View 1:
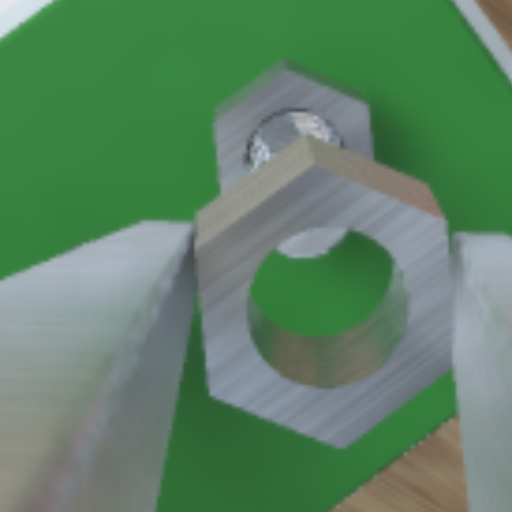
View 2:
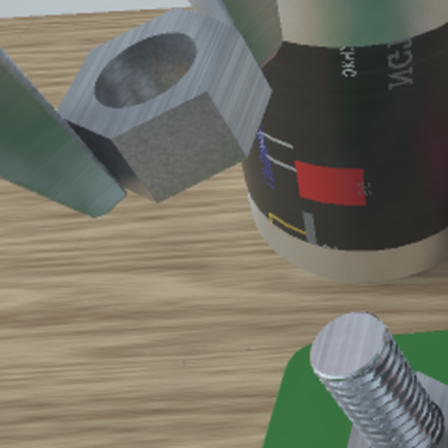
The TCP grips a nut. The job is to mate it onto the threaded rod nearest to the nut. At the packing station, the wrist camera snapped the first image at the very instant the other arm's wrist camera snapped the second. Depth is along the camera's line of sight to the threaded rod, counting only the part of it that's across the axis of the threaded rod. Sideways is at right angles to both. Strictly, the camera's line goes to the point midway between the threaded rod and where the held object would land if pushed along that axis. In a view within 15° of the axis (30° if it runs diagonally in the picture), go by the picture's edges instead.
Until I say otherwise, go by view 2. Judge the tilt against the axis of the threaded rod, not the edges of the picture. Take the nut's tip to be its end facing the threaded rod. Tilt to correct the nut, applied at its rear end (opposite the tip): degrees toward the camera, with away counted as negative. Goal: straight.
-2°
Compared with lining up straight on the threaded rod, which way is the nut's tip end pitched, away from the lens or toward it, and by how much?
Away from the lens, 2°
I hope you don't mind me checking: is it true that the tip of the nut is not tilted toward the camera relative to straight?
Yes
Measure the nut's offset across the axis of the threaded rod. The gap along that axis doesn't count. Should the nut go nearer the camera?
Yes
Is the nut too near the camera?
No
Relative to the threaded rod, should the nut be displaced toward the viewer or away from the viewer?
Toward the viewer
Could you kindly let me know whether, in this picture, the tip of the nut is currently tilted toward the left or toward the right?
The tip is tilted toward the left.
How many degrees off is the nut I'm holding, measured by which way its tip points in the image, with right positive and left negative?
-2°
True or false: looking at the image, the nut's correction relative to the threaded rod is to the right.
True
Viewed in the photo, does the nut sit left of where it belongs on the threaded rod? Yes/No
Yes
